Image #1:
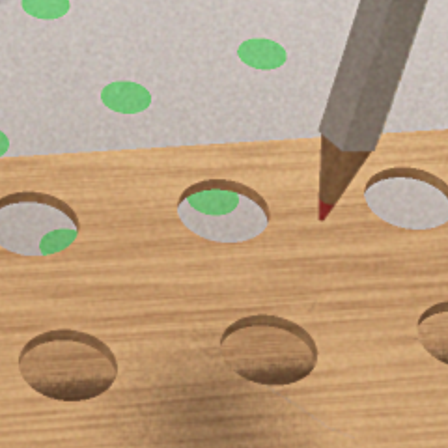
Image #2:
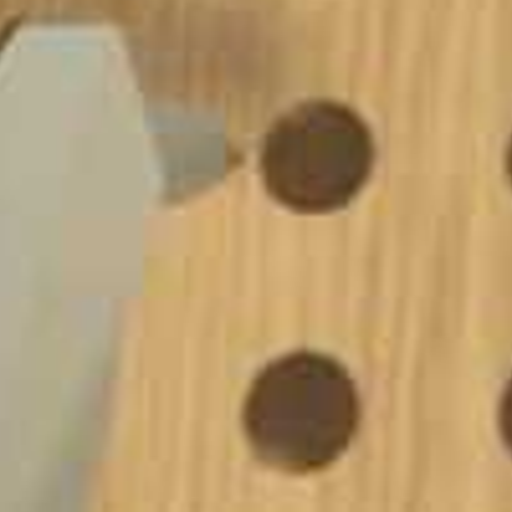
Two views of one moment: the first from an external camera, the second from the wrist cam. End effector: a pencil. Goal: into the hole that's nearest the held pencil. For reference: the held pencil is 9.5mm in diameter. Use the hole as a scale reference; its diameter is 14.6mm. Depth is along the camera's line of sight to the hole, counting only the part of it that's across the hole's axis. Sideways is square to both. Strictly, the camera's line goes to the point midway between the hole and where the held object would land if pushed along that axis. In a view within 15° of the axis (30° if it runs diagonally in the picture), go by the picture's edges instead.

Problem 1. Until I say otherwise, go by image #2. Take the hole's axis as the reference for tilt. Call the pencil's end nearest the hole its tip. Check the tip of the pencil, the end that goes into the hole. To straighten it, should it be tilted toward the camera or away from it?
Toward the camera
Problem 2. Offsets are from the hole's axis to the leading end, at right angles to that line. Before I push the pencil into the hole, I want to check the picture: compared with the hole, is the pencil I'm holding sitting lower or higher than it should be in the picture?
lower
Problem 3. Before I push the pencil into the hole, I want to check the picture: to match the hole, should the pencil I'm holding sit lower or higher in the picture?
higher
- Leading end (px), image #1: (321, 219)
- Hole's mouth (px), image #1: (268, 349)
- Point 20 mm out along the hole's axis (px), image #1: (287, 252)
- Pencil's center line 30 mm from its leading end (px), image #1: (375, 55)
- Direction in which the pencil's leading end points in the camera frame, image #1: [-0.16, 0.73, 0.67]
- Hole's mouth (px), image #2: (315, 155)
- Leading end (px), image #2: (240, 158)
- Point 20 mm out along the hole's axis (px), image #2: (267, 131)
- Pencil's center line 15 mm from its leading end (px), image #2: (189, 154)
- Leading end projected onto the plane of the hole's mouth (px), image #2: (309, 187)
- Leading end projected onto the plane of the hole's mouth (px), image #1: (295, 350)
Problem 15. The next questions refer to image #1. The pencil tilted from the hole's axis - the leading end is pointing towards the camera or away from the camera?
Towards
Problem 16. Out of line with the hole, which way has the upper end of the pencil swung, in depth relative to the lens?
Away from the lens
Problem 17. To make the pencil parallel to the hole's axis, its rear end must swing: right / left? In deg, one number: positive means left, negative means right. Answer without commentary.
+5
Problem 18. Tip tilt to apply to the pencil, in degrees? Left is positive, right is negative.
-5°
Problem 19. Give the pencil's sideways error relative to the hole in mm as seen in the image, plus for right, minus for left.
+3.8 mm
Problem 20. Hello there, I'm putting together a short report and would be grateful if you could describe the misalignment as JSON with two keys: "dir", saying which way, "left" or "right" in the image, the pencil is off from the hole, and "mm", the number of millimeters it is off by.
{"dir": "right", "mm": 3.8}
